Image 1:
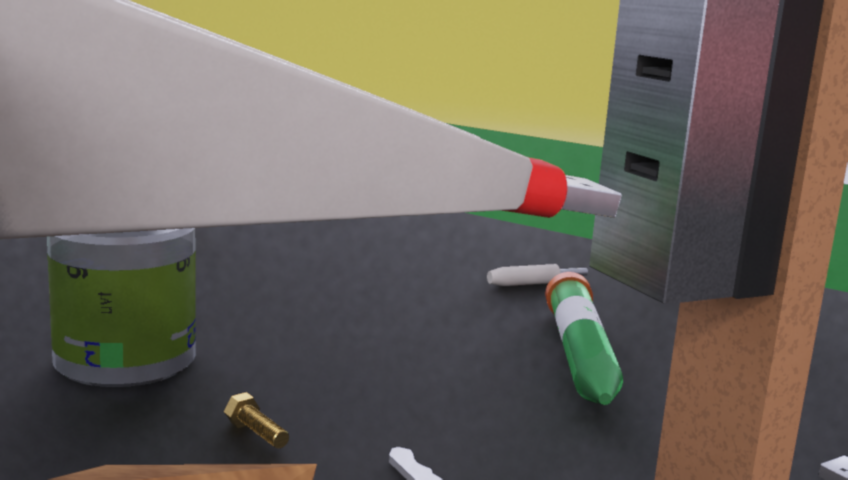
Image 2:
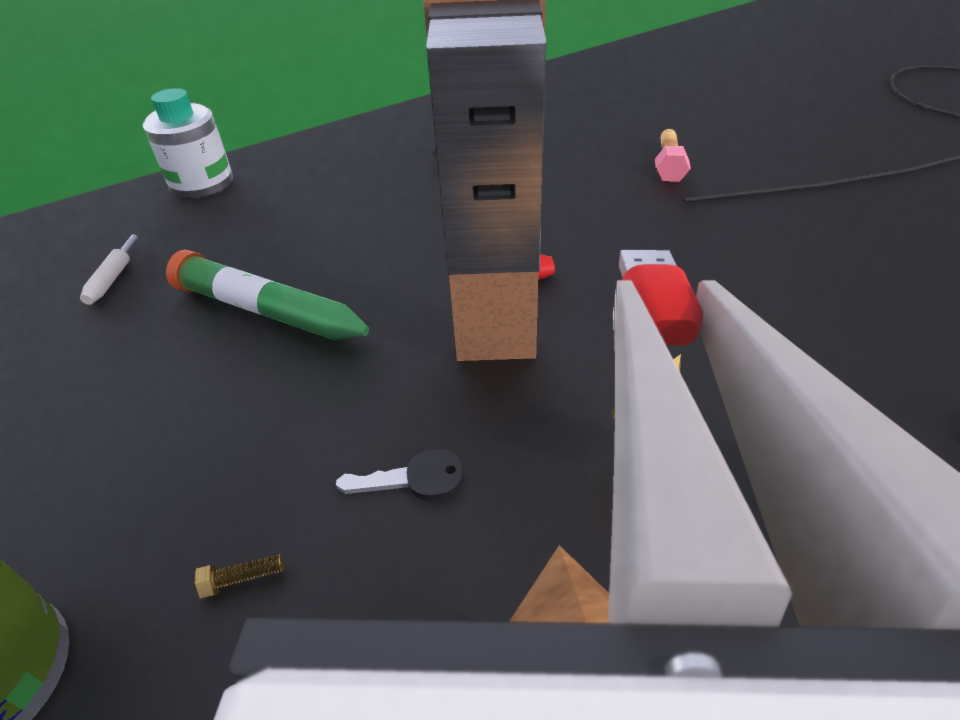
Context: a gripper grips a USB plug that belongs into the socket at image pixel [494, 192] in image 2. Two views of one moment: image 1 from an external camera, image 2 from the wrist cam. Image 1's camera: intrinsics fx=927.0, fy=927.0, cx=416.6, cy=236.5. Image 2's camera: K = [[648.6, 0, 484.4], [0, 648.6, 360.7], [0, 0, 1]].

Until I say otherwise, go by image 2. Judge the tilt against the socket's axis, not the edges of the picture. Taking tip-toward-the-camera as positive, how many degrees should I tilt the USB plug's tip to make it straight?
10 degrees
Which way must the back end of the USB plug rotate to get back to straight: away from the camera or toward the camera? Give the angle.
Away from the camera, 10°
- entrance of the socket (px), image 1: (641, 166)
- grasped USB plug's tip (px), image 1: (600, 198)
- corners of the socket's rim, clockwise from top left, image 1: (626, 150), (660, 160), (657, 182), (623, 171)
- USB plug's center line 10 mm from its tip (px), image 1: (555, 190)
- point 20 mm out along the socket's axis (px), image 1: (570, 168)
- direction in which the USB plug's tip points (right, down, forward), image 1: [0.89, 0.12, 0.43]
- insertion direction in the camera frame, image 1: [0.90, -0.06, 0.42]
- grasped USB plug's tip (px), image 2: (643, 258)
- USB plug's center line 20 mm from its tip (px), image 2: (659, 297)
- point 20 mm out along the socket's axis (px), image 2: (495, 230)
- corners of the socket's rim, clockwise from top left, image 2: (472, 185), (515, 183), (515, 199), (473, 200)
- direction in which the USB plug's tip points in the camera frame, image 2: [0.03, -0.57, 0.82]
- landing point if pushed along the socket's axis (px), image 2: (619, 180)
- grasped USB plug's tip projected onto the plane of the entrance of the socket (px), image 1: (756, 190)
